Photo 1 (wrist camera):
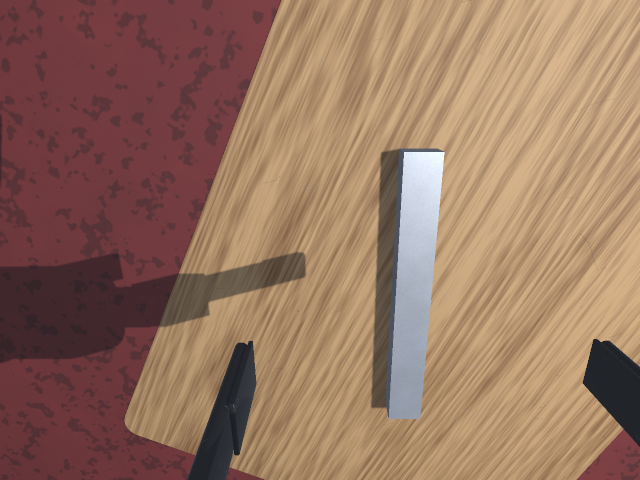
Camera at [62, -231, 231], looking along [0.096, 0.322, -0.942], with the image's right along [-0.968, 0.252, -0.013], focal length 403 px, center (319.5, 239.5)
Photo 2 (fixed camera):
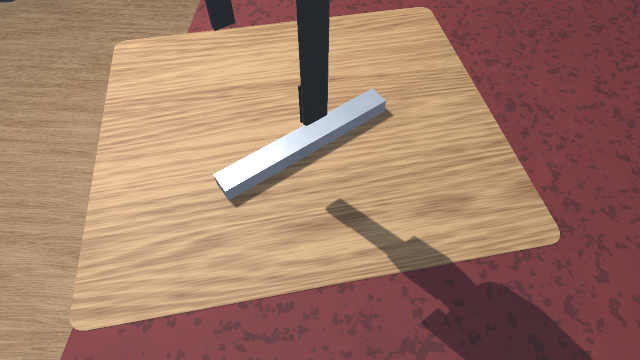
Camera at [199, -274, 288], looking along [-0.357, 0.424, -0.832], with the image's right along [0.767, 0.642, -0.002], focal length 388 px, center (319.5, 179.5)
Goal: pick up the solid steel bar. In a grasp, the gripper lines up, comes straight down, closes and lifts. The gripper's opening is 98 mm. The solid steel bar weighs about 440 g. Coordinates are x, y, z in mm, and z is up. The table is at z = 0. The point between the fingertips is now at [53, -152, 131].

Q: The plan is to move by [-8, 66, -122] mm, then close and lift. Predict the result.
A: It's held firmly, and lifts cleanly.

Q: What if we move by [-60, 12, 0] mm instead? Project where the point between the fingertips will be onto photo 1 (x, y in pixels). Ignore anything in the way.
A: [629, 353]

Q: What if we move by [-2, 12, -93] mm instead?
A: [388, 269]

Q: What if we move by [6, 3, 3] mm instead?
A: [402, 381]

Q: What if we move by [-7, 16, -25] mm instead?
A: [432, 350]

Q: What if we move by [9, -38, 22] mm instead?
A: [371, 288]

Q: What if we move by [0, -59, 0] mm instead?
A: [378, 167]

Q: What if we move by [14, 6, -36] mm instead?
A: [367, 324]

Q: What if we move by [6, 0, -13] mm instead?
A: [393, 340]
